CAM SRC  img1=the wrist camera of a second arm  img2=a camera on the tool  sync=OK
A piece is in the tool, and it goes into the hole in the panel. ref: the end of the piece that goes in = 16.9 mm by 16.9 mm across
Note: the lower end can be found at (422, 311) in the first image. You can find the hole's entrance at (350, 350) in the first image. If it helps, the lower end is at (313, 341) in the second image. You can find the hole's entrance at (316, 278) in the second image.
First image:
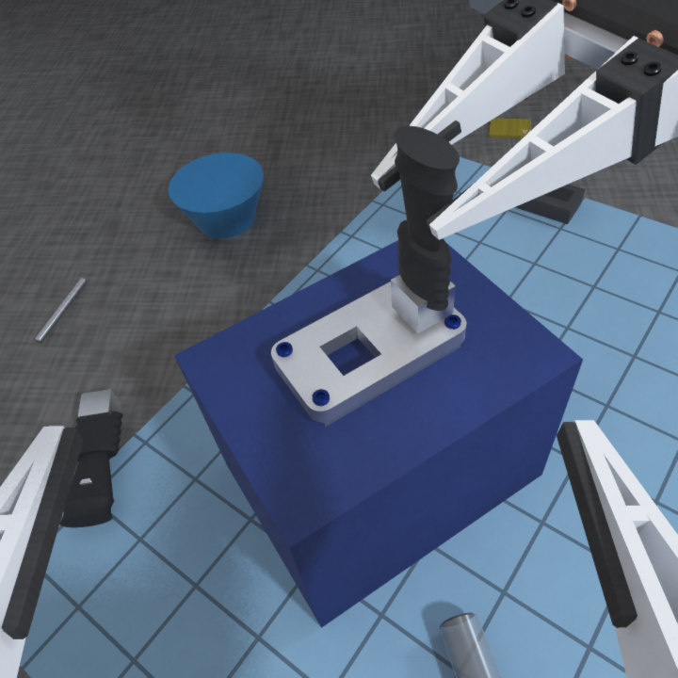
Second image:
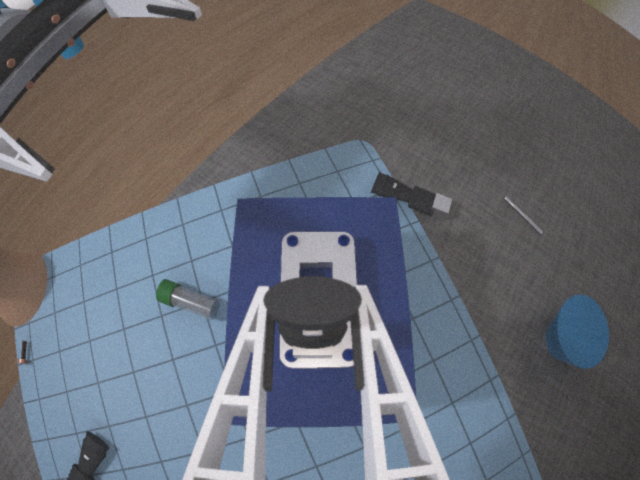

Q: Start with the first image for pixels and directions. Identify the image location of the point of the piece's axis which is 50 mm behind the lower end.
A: (424, 210)
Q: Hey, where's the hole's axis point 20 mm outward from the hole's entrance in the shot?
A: (346, 315)
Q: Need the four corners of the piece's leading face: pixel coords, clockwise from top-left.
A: (393, 308), (426, 290), (451, 314), (417, 333)
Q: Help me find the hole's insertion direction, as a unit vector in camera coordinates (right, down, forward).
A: [0.09, 0.63, 0.77]
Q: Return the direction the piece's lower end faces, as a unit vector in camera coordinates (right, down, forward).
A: [0.09, 0.63, 0.77]
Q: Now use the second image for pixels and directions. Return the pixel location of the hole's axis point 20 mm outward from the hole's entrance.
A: (316, 263)
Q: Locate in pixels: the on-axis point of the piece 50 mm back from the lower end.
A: (312, 319)
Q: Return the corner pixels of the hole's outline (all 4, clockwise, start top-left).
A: (299, 262), (332, 262), (333, 294), (299, 294)
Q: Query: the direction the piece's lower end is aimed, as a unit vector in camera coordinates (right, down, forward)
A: [-0.02, 0.43, 0.90]
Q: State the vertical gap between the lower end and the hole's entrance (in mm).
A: 2 mm
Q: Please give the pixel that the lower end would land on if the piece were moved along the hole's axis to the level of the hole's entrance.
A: (313, 341)
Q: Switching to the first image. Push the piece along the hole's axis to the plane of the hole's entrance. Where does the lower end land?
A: (422, 314)
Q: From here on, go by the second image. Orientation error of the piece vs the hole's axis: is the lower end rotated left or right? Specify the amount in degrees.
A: 0°
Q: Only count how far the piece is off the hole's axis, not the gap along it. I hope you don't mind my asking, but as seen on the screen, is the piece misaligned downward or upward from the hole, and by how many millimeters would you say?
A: Downward, 32 mm
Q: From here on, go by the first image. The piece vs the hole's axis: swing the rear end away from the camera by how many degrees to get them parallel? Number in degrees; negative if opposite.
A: 0
